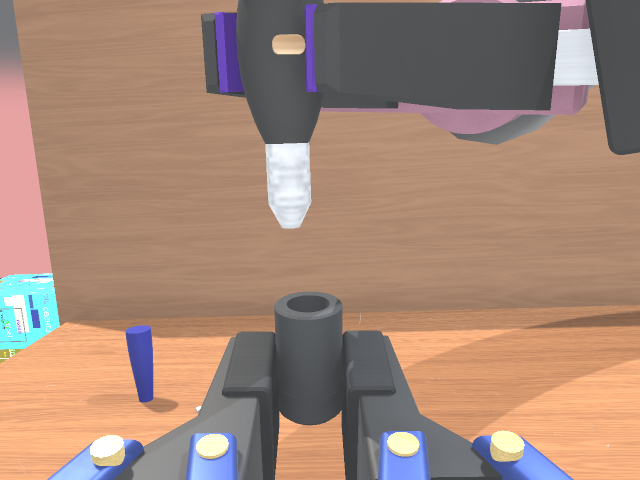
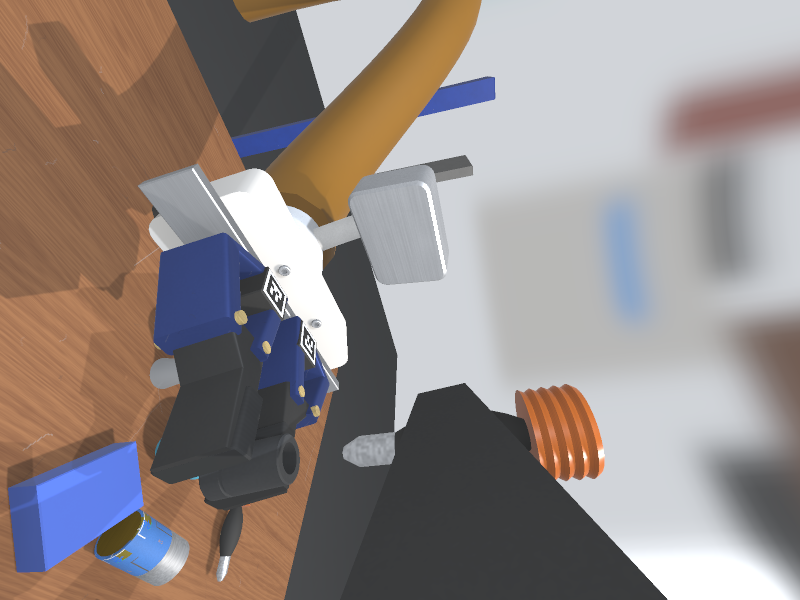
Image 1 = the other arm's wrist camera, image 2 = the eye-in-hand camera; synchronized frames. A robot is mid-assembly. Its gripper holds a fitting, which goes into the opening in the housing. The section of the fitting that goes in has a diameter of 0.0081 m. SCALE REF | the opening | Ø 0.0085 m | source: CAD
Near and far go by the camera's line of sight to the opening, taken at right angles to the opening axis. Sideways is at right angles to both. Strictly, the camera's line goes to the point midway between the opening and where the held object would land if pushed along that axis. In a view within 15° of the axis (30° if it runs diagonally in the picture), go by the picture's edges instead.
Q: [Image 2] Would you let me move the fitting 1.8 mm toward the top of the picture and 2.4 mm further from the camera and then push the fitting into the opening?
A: No. That move goes the wrong way. Swing the fitting's back end 6 degrees toward the top of the picture, pivoting on its leading end. Shift the fitting 1.8 mm toward the top of the picture and 2.4 mm nearer to the camera. Then push it straight in.
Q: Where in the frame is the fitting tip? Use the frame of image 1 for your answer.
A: (290, 227)
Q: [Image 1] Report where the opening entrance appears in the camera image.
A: (308, 303)
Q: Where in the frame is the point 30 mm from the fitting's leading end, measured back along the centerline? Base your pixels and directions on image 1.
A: (283, 63)
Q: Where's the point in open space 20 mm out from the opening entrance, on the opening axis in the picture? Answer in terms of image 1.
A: (305, 204)
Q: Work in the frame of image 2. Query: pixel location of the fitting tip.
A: (344, 452)
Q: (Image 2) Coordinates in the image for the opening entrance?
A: (289, 458)
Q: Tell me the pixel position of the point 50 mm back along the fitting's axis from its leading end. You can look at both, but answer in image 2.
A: (522, 434)
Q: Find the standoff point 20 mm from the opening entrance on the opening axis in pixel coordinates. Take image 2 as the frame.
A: (355, 443)
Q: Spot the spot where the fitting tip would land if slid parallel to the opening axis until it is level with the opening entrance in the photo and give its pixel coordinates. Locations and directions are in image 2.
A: (294, 463)
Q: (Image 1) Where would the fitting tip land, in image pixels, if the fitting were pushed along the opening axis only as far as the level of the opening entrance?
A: (293, 302)
